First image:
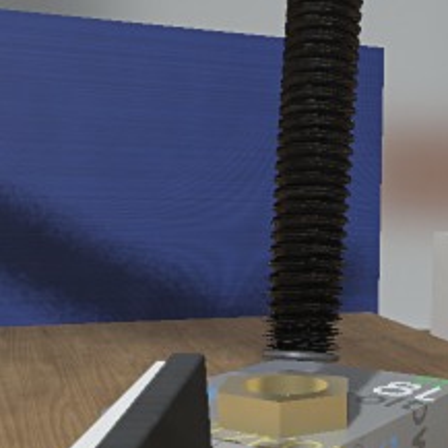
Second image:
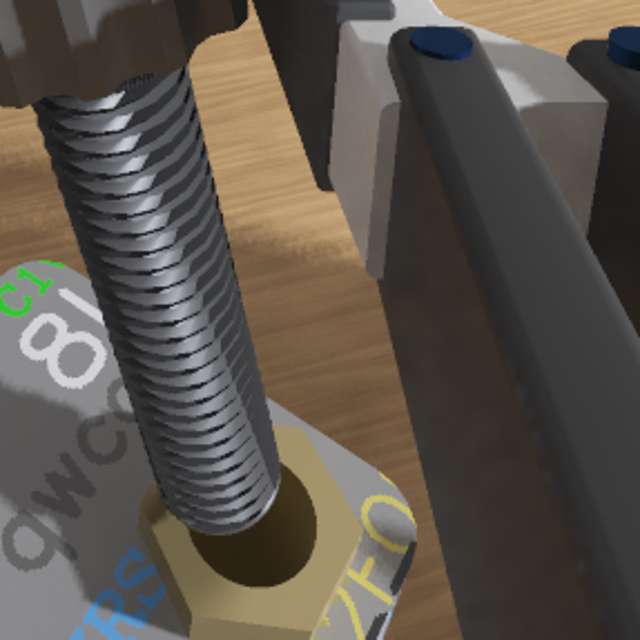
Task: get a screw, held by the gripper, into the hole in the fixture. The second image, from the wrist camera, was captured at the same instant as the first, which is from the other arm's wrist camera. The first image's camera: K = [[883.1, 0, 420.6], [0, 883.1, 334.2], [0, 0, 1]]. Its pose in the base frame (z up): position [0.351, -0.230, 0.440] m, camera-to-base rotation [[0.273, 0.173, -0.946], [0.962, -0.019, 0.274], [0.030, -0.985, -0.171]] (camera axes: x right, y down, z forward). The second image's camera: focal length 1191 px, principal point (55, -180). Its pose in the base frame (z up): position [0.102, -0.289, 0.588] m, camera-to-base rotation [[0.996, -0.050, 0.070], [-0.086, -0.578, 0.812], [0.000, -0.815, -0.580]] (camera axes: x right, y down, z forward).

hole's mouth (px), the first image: (285, 384)
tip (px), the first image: (300, 360)
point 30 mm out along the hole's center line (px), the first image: (285, 261)
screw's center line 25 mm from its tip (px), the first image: (307, 260)
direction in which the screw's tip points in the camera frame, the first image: [-0.06, 1.00, -0.06]
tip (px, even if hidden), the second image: (219, 474)
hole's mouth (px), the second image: (250, 516)
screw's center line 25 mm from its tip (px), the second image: (192, 379)
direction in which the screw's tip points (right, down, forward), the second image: [0.22, 0.83, 0.50]
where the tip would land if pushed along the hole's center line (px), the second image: (216, 489)
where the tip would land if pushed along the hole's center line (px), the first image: (300, 380)

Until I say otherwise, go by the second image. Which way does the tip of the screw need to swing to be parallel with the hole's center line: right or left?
left

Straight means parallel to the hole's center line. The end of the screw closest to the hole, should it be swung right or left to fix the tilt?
It should be swung left.

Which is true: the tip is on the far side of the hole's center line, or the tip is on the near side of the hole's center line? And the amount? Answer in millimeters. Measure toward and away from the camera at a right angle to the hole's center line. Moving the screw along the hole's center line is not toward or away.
far side, 2.3 mm

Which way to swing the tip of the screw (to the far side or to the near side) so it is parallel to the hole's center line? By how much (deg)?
0 degrees
